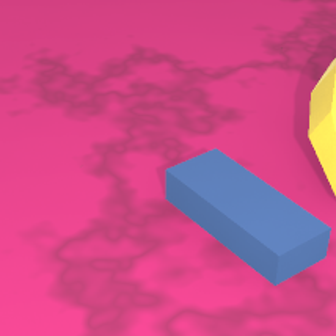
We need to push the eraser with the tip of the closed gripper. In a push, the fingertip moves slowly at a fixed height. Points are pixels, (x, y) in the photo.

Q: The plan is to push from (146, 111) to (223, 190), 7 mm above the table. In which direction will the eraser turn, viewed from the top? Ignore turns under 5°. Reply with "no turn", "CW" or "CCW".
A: no turn
